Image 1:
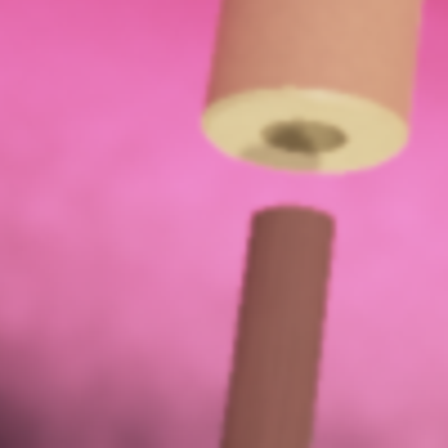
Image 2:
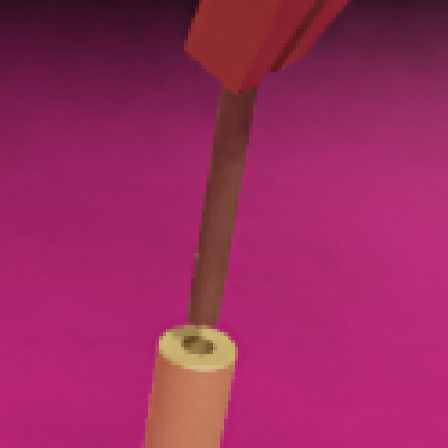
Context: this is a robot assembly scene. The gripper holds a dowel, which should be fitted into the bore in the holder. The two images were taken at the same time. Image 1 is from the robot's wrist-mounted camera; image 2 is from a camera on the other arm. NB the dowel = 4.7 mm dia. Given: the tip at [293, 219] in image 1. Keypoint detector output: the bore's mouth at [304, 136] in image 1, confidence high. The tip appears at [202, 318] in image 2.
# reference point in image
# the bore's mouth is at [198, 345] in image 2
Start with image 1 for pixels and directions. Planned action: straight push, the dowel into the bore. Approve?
Yes. It's lined up and straight, so slide it straight in.

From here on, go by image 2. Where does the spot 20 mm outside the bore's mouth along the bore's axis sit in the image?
[218, 225]

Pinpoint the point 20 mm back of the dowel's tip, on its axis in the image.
[222, 195]

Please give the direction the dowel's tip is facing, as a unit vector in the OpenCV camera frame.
[-0.02, 0.79, 0.61]

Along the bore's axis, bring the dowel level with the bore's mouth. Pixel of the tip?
[198, 345]

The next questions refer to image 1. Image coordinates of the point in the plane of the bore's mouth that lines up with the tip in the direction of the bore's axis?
[304, 136]
